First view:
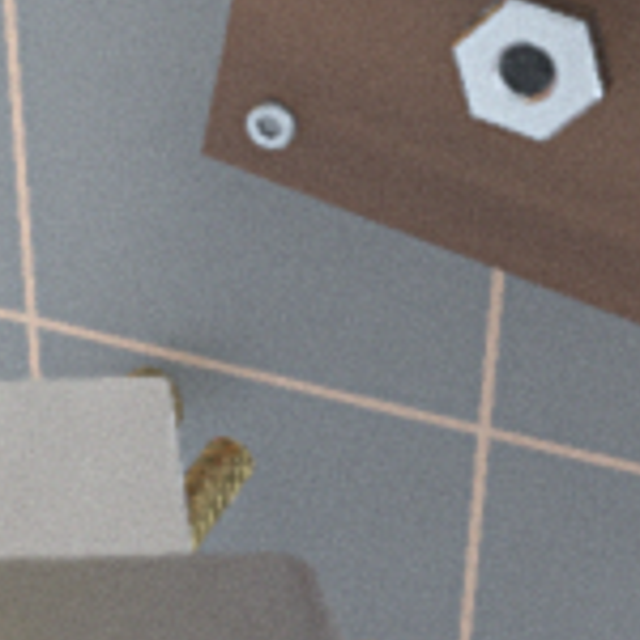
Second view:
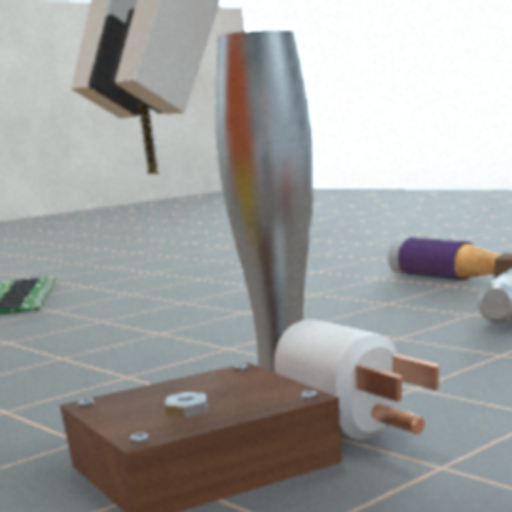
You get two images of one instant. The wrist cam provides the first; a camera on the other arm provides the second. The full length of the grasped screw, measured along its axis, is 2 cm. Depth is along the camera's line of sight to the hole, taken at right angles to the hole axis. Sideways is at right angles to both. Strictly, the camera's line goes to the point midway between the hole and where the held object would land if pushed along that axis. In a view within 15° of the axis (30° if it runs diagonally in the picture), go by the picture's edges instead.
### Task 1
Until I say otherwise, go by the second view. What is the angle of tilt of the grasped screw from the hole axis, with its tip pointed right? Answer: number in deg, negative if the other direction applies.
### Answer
0
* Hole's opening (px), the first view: (524, 73)
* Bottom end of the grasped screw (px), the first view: (230, 457)
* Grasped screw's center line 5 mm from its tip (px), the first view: (191, 509)
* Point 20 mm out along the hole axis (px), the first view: (427, 202)
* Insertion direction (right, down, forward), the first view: [0.48, -0.55, 0.68]
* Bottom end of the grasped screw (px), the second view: (153, 174)
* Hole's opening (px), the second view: (185, 398)
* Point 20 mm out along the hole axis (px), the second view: (173, 315)
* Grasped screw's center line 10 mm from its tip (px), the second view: (146, 122)
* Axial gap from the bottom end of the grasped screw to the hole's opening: 50.2 mm
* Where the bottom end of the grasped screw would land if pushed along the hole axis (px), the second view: (184, 398)
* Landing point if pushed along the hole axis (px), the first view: (520, 72)
